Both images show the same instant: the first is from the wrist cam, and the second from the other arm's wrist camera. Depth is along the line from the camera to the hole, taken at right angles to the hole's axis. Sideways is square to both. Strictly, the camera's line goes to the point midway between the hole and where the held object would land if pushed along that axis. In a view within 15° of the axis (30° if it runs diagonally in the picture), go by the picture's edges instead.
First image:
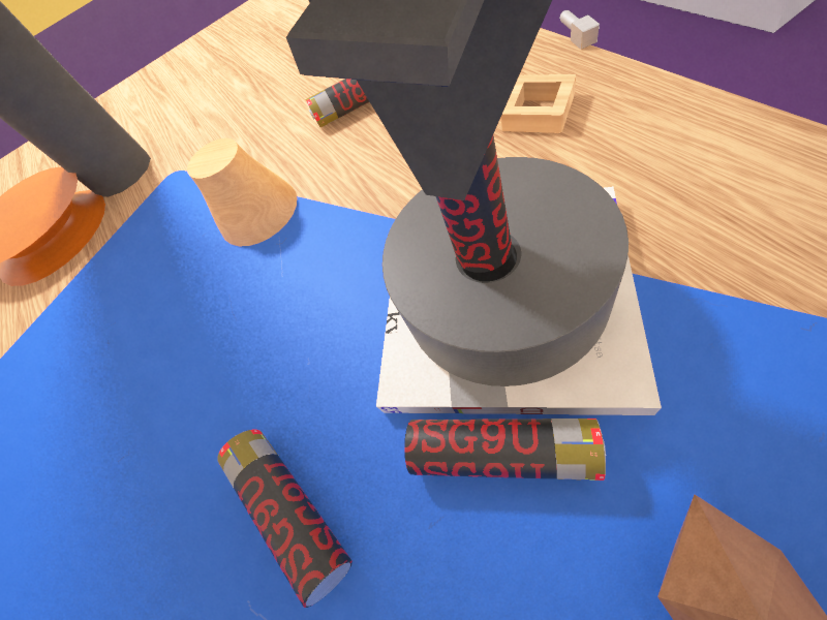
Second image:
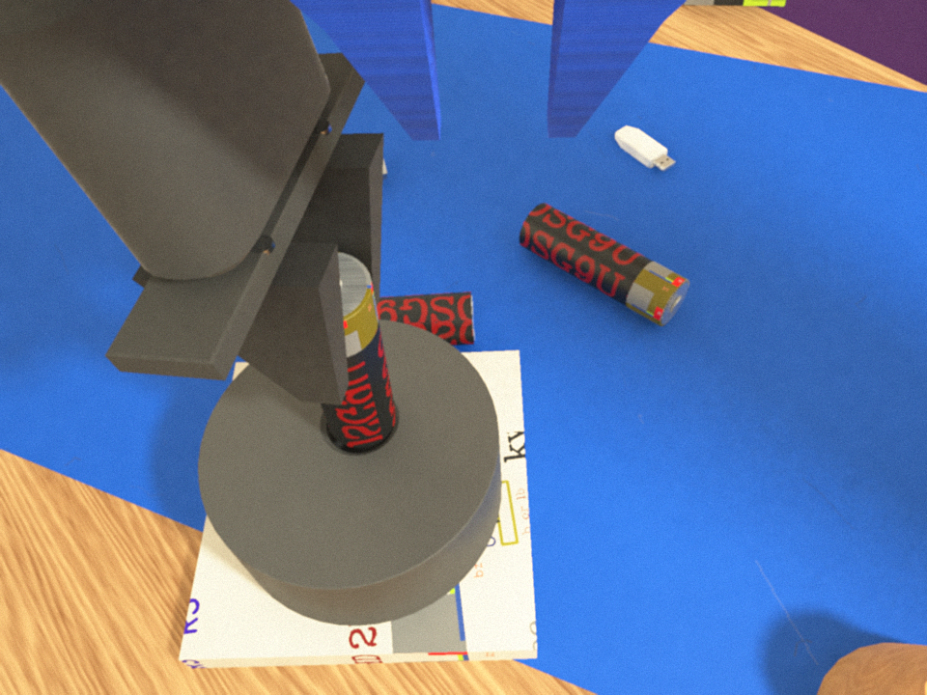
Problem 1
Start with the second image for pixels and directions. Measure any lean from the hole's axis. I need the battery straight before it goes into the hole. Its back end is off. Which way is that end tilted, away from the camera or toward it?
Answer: Toward the camera.

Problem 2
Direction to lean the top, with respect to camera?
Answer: Away from the camera.

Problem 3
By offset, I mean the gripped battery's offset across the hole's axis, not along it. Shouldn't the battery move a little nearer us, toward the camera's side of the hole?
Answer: No

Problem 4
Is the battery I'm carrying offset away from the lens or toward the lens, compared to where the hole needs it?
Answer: It's offset toward the lens.

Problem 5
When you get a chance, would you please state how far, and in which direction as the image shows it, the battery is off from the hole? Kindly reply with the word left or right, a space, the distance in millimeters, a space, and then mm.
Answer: right 1.0 mm
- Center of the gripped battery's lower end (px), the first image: (483, 251)
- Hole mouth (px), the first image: (487, 255)
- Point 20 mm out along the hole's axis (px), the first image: (481, 220)
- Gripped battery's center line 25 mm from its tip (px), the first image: (471, 201)
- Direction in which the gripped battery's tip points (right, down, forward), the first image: [0.30, 0.54, 0.78]
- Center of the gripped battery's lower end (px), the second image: (361, 416)
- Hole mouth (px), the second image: (359, 419)
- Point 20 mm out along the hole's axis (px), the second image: (347, 385)
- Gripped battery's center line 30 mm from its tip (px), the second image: (349, 369)
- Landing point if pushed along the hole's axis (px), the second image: (363, 420)
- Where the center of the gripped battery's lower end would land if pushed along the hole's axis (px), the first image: (484, 255)
